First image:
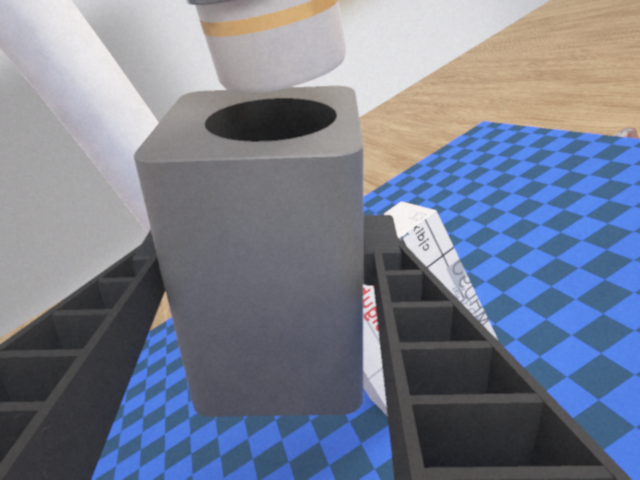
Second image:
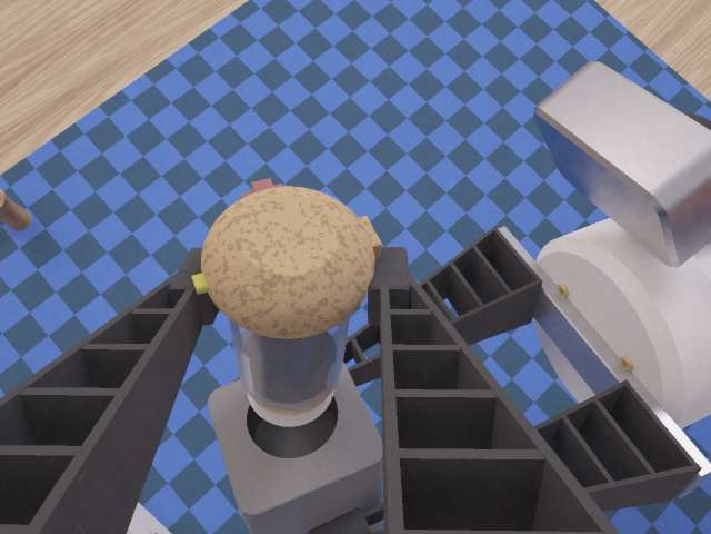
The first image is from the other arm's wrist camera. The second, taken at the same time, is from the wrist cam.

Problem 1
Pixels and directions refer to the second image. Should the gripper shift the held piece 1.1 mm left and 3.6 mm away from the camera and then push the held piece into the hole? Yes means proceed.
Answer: No. That move goes the wrong way. Tilt the held piece's rear end 4 deg left and 9 deg away from the camera, pivoting on its tip. Shift the held piece 1.1 mm left and 3.6 mm towards the camera. Then push it straight in.
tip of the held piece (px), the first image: x=283, y=69
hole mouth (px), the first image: x=271, y=117
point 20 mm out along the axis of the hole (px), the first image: x=261, y=9
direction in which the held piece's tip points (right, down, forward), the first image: [0.20, 0.81, 0.54]
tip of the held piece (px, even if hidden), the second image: x=290, y=385
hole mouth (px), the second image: x=292, y=414
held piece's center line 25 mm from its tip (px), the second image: x=290, y=344
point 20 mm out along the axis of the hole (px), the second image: x=284, y=377
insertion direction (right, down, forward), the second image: [0.02, 0.67, 0.75]
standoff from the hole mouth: 9.7 mm
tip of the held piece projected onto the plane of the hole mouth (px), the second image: x=294, y=402
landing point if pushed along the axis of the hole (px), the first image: x=287, y=119
